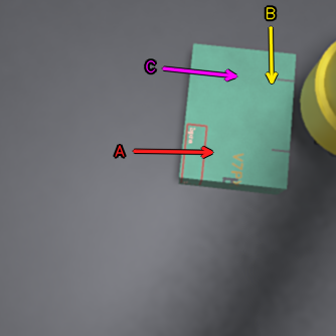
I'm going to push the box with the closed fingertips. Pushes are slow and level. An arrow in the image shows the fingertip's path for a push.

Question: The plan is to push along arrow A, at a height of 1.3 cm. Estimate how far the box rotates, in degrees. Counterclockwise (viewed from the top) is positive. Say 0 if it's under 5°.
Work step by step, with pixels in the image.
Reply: The push goes from (134, 151) to (211, 152).
In the image, it goes mostly right.
The center of mass is at (236, 120).
The push's line passes below the center of mass.
Pushing right, below the center of mass, turns it counterclockwise.
Answer: 9
